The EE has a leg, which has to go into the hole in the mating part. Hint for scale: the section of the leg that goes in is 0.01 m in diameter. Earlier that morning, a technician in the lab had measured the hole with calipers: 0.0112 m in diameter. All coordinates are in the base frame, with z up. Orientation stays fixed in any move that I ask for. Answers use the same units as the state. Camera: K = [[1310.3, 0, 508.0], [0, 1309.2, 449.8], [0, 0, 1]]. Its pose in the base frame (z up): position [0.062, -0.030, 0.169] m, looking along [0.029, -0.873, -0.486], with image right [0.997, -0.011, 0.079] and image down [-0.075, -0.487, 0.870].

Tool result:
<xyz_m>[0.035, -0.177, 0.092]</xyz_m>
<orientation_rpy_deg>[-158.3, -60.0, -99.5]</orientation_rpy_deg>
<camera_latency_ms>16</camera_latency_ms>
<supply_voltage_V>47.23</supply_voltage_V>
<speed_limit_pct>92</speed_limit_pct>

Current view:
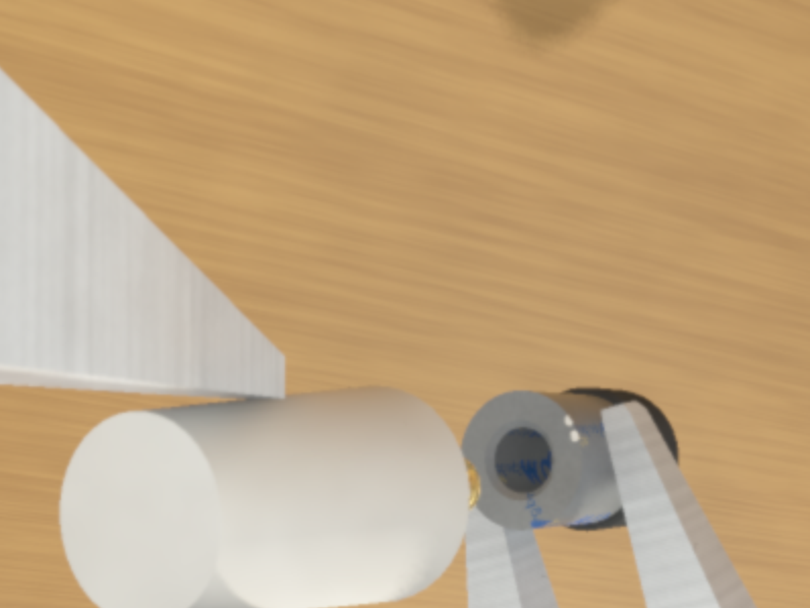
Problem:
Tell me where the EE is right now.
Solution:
[0.035, -0.177, 0.092]
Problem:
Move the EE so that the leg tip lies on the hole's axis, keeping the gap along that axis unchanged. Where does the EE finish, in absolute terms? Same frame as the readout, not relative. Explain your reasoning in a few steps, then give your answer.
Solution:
Now at [0.035, -0.177, 0.092]
Move by [0.002, 0.003, -0.003]
x: 0.035 + 0.002 = 0.037
y: -0.177 + 0.003 = -0.174
z: 0.092 - 0.003 = 0.089
So: [0.037, -0.174, 0.089]
